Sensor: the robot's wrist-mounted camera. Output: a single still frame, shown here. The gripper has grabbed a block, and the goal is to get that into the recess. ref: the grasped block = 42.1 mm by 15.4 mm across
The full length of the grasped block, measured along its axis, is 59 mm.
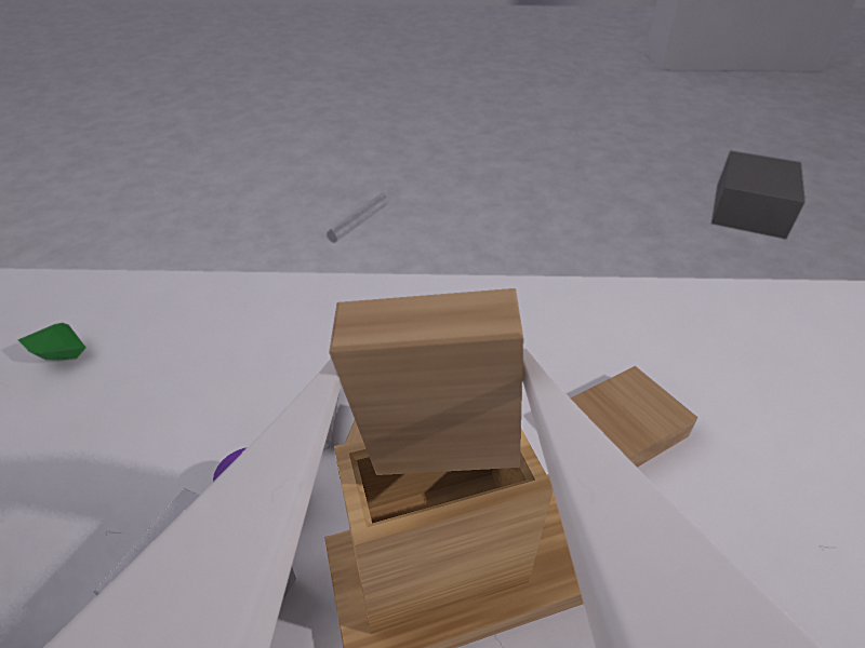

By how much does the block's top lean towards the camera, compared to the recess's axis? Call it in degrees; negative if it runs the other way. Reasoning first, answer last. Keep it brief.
If it were straight, the block would be seen about 36° from end-on
It's seen about 30° from end-on
Its top leans 36 - 30 = 6° closer to the camera, so its bottom points farther from the camera
=> 6
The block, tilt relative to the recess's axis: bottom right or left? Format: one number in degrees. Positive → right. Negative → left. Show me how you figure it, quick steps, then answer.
Bottom at [447, 449]
50 mm back along its center line: [429, 342]
If it were straight, that would be at [451, 324]
The difference has a component of 21.6 px left
At about 4.19 px/mm, that's 21.6 / 4.19 = 5.2 mm
Its top leans asin(5.2 / 50) = 6° that way, so its bottom points right
=> 6
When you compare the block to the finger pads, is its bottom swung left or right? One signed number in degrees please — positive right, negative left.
6
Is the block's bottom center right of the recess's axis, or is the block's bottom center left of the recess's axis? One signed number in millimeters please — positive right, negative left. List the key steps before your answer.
Bottom at [447, 449], recess at [440, 466]
Gap along the axis ≈ 12.3 mm
Pushed straight in, it lands at [446, 472]
Its miss has a component of 6.2 px right
Scale that way ≈ 3.13 px/mm
Offset = 6.2 / 3.13 = 2.0 mm
=> 2.0
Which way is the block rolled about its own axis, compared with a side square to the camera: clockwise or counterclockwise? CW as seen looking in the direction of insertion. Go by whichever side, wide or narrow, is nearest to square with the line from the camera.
clockwise
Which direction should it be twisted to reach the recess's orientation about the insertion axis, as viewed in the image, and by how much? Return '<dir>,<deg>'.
counterclockwise,17
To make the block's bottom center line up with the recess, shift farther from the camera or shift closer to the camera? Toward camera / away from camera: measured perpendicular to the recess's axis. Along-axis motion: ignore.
farther
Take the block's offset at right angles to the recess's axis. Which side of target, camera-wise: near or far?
Near.
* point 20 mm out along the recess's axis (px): [441, 427]
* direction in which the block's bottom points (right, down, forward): [0.10, 0.67, 0.73]
